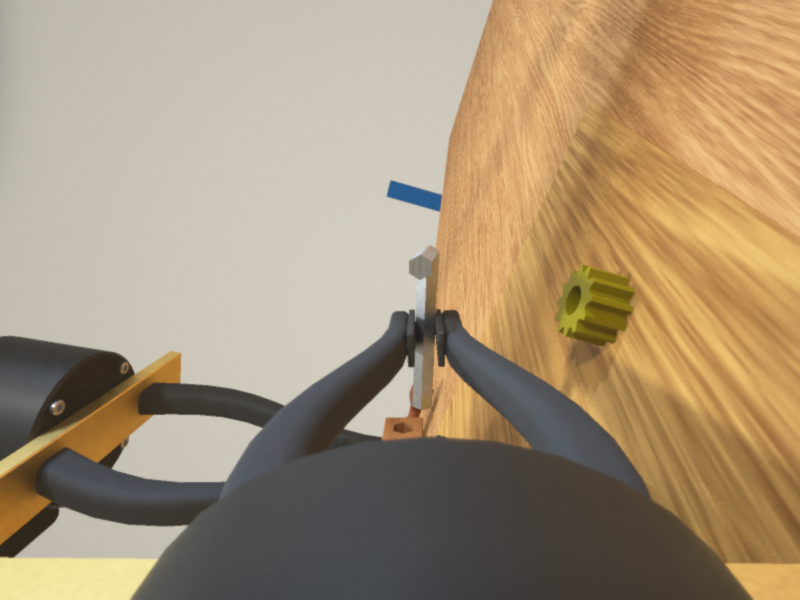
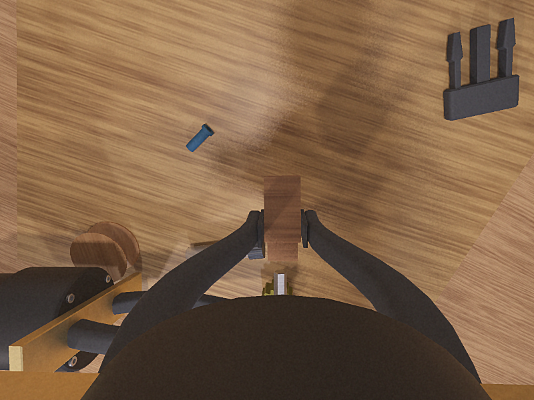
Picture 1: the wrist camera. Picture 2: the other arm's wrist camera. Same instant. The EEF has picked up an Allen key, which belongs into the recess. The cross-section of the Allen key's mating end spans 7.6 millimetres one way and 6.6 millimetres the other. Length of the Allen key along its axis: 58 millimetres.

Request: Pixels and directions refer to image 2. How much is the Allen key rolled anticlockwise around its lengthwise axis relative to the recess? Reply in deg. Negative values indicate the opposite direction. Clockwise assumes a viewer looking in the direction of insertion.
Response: -8

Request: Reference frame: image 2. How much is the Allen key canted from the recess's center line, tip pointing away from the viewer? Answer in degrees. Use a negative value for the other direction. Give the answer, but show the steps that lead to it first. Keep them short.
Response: Tip at x=280, y=271
10 mm back along its center line: x=280, y=288
If it were straight, that would be at x=280, y=288
The difference has a component of 0.3 px away from the viewer
At about 0.63 px/mm, that's 0.3 / 0.63 = 0.5 mm
Its rear end leans asin(0.5 / 10) = 3° that way, so its tip points toward the viewer
Final answer: -3

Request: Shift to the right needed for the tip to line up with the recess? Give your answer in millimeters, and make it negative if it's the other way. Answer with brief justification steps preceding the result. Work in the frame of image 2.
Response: Tip at x=280, y=271, recess at x=282, y=257
Gap along the axis ≈ 9.8 mm
Pushed straight in, it lands at x=280, y=254
Its miss has a component of 2.5 px to the left
Scale that way ≈ 1.79 px/mm
Offset = 2.5 / 1.79 = 1.4 mm
Final answer: 1.4

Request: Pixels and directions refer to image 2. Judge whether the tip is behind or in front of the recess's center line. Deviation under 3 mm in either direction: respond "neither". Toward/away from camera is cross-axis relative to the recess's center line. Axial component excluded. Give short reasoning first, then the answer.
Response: Image 2: tip at x=280, y=271, recess at x=282, y=257
Image 1: tip at x=422, y=405, recess at x=403, y=427
Let g be the gap along the axis, d the offset away from image 2's camera, and s the offset to the right in image 2
s ≈ -1.4 mm
In image 2 it looks 7.7 mm out along the axis: 0.97 g - 0.25 d = 7.7
In image 1 it looks 7.0 mm across the axis (right is positive): 1.0 d + 0.06 s = 7.0
Solving: g = 9.8 mm, d = 7.1 mm
Final answer: behind
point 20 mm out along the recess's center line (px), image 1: x=402, y=377
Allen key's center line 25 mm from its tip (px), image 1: x=424, y=340
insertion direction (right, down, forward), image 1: [0.02, 0.97, 0.24]
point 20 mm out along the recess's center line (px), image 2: x=282, y=293
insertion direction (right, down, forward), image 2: [-0.01, -1.00, -0.06]
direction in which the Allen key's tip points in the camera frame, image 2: [-0.01, -0.99, -0.11]
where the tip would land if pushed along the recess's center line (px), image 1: x=422, y=429

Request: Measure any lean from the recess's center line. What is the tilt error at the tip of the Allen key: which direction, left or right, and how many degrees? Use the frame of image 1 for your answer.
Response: Left, 3°
